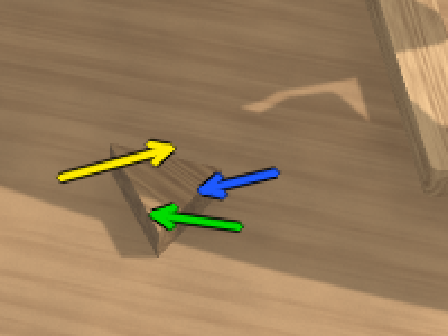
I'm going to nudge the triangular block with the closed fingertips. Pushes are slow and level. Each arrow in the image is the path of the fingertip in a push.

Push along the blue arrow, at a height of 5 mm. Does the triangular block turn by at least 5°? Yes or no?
No
